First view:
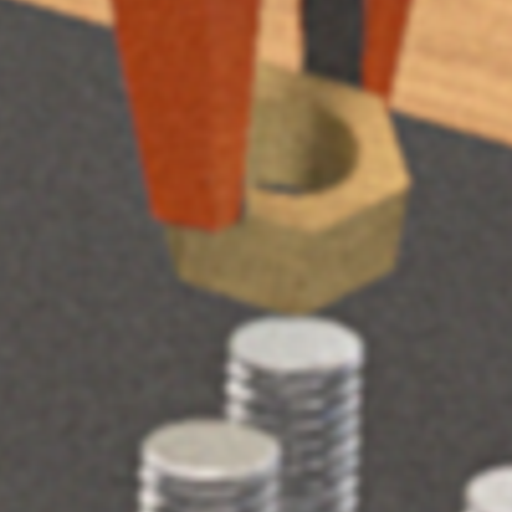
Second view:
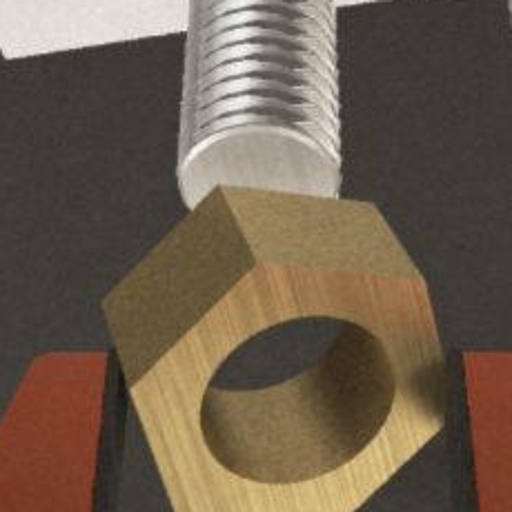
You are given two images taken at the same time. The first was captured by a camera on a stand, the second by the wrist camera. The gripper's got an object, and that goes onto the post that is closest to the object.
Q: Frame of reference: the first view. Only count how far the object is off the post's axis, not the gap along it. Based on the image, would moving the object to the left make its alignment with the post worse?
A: Yes
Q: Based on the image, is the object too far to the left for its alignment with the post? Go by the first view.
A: Yes
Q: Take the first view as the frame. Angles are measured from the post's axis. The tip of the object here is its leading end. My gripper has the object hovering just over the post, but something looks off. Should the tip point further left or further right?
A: Further right.
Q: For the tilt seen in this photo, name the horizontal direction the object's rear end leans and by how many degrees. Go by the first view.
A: Right, 6°
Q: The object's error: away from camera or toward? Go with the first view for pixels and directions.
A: Away from the camera.
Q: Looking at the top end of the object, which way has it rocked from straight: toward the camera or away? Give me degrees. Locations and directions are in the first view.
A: Toward the camera, 21°
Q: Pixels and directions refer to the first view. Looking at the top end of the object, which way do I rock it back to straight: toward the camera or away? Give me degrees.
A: Away from the camera, 21°
